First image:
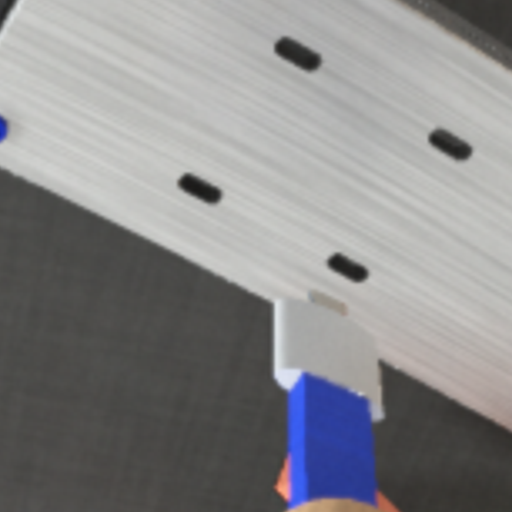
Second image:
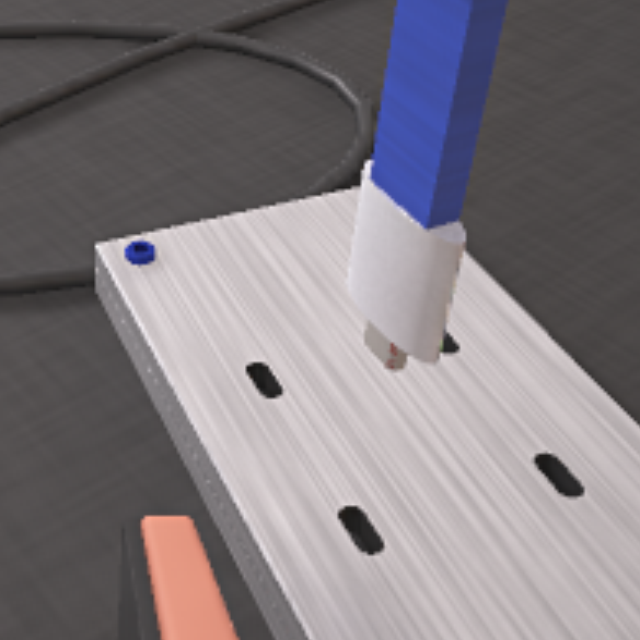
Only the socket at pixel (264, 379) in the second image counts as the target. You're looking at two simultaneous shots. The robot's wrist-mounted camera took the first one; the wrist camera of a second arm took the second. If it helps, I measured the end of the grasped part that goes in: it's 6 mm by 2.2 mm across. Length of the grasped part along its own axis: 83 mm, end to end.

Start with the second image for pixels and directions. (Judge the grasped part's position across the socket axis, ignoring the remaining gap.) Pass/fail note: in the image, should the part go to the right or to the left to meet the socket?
To the left
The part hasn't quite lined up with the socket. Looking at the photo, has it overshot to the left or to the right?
It has overshot to the right.
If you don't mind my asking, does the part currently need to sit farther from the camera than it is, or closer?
farther
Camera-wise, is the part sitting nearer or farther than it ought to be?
nearer
